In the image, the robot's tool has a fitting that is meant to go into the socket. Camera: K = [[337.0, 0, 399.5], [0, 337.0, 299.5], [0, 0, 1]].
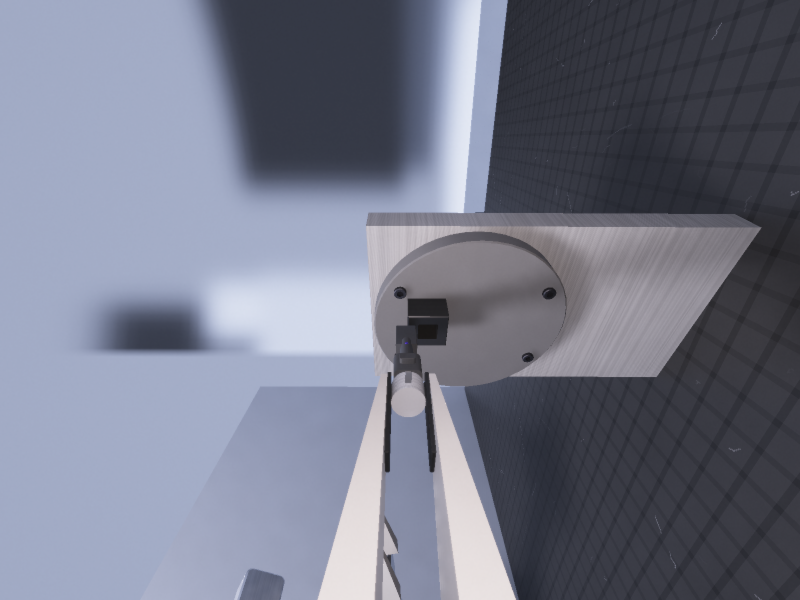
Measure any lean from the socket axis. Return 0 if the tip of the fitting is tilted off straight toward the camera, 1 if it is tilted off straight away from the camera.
1
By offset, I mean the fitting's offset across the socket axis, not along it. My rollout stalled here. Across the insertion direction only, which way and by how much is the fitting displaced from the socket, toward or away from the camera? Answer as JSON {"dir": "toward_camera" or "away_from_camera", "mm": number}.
{"dir": "toward_camera", "mm": 3.0}
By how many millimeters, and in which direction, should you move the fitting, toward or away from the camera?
3.0 mm away from the camera
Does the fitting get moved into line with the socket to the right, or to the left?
right
